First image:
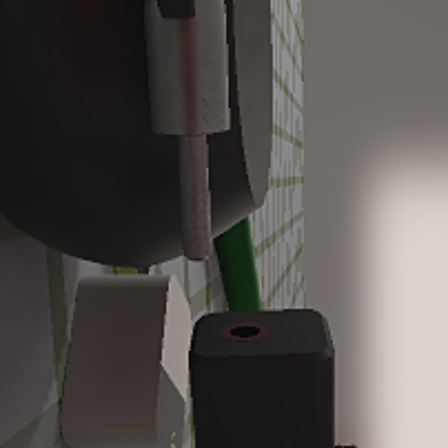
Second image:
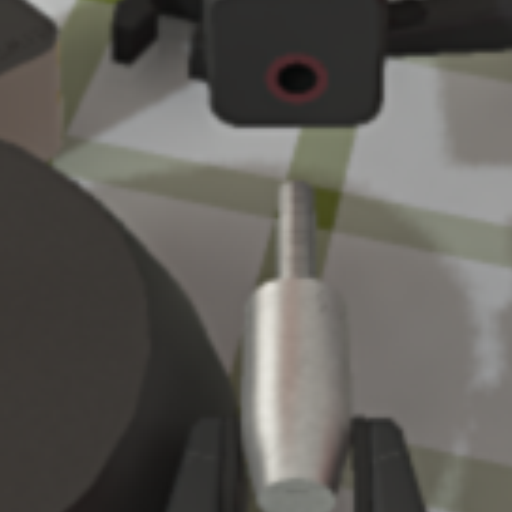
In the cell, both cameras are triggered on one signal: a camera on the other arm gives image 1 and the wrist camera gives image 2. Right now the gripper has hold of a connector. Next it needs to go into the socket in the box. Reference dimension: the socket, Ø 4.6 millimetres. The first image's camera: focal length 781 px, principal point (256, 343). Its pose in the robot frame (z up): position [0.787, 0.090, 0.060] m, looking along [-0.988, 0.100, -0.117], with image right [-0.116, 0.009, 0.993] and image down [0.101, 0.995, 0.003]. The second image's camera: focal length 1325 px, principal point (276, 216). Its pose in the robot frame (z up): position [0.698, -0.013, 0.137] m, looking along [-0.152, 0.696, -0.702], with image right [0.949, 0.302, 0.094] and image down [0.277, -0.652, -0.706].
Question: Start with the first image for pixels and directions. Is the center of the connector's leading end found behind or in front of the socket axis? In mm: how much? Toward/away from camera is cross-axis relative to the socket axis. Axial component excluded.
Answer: Behind, 0.4 mm

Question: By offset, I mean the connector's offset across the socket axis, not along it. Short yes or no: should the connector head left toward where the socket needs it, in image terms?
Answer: No

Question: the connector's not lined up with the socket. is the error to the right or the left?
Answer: to the left

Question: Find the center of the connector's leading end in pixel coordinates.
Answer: (198, 258)

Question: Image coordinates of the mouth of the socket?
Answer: (245, 331)

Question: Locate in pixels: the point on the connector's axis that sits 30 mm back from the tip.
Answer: (185, 33)

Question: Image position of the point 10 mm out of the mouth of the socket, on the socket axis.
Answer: (241, 267)

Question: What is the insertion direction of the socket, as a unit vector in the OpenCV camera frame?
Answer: [0.04, 0.92, 0.38]

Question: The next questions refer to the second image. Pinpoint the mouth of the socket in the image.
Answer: (297, 78)

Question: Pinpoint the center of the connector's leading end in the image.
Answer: (296, 190)

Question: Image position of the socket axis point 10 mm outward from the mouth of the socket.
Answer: (296, 138)

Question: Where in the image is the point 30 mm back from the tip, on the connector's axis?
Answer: (296, 410)

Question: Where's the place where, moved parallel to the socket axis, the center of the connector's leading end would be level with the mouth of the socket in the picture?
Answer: (297, 121)

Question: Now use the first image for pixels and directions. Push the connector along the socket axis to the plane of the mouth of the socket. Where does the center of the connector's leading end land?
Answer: (203, 333)
